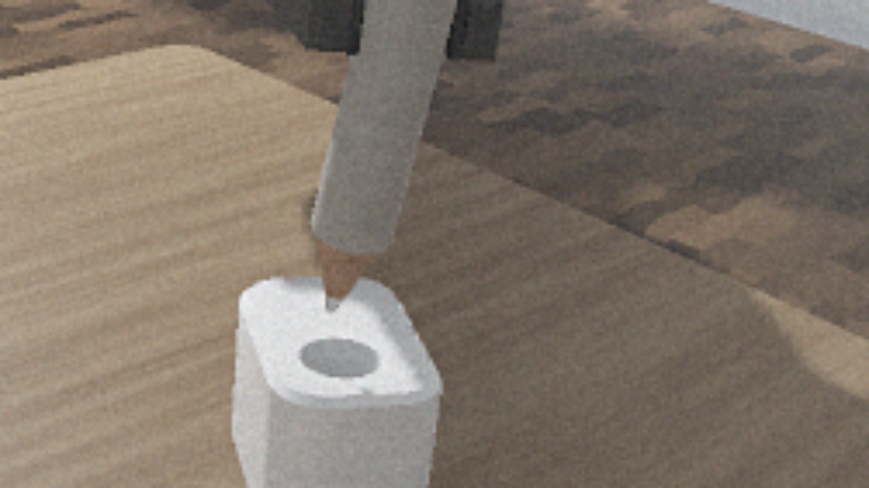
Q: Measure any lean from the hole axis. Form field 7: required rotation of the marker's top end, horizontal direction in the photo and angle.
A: Left, 7.9°

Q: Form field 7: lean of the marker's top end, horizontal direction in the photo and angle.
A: Right, 7.9°

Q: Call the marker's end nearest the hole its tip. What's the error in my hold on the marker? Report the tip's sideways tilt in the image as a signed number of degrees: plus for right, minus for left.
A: -7.9°

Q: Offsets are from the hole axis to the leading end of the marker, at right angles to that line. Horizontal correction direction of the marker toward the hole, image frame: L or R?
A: R

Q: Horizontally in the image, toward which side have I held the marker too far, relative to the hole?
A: The left.

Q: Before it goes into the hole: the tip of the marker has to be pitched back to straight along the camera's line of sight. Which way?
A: Toward the lens
